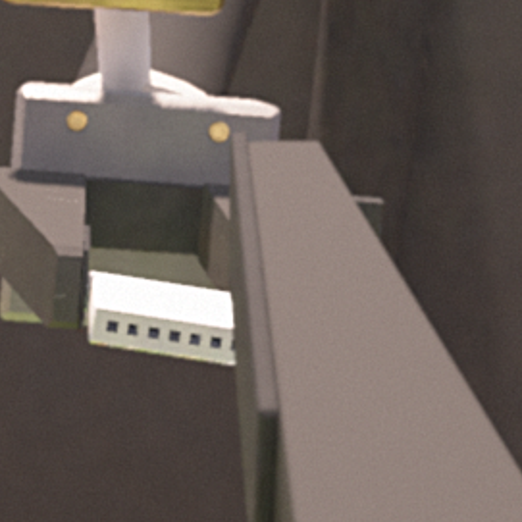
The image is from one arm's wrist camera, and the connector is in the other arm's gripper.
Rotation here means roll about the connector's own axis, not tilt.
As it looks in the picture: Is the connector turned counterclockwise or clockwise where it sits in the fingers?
clockwise
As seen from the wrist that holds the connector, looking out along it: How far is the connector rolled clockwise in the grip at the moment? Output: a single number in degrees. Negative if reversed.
-5
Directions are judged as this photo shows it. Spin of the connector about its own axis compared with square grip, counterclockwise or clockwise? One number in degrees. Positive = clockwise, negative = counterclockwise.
+5
